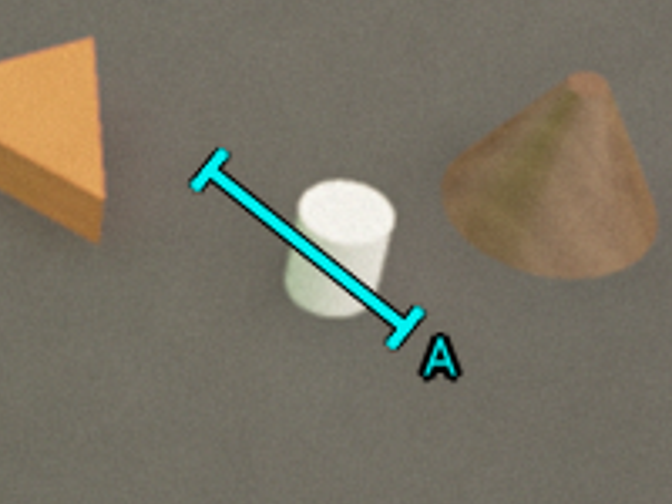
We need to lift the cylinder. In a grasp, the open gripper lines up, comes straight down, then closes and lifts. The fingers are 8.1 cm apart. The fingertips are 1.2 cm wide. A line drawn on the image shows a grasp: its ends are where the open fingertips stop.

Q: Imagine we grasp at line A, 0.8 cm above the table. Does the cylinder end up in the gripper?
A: Yes.
